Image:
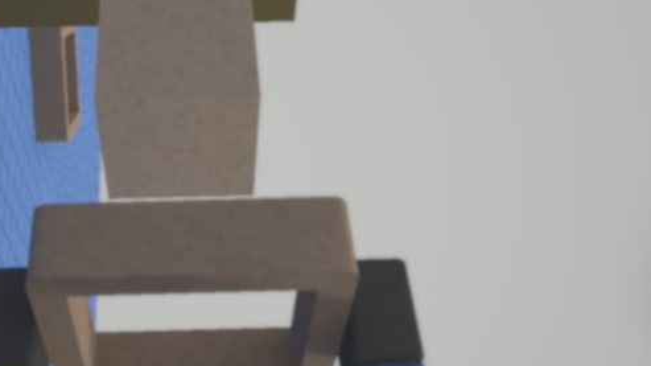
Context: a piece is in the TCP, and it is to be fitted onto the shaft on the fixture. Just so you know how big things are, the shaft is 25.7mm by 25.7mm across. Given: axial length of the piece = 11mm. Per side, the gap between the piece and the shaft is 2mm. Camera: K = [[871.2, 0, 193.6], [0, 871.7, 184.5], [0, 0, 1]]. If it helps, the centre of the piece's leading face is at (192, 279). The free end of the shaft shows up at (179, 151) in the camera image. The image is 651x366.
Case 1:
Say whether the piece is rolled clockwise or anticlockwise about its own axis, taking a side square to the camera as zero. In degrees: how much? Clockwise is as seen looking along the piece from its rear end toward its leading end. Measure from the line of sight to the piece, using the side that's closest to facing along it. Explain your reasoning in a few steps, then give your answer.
Across its leading end, its midline runs from (53, 283) to (330, 275)
Square to the camera, that would run from (53, 283) to (330, 275)
So it's rolled about 0°
So: 0°
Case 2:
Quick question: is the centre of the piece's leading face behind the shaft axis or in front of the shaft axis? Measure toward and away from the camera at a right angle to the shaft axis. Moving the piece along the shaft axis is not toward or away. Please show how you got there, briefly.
Leading end at (192, 279), shaft at (179, 151)
Gap along the axis ≈ 28.6 mm
Pushed straight on, it lands at (188, 124)
Its miss has a component of 26.6 px toward the viewer
Scale that way ≈ 4.01 px/mm
Offset = 26.6 / 4.01 = 6.6 mm
So: In front
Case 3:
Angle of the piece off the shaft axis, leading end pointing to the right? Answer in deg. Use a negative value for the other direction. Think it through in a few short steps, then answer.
Leading end at (192, 279)
10 mm back along its center line: (193, 345)
If it were straight, that would be at (193, 344)
The difference has a component of 0.2 px to the right
At about 7.56 px/mm, that's 0.2 / 7.56 = 0.0 mm
Its rear end leans asin(0.0 / 10) = 0° that way
So: 0
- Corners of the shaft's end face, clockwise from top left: (93, 99), (260, 95), (253, 195), (108, 199)
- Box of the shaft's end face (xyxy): [93, 95, 260, 199]
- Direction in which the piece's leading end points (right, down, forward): [-0.02, -0.80, 0.60]
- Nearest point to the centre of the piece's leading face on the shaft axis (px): (181, 303)
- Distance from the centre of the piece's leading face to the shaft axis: 6.8 mm
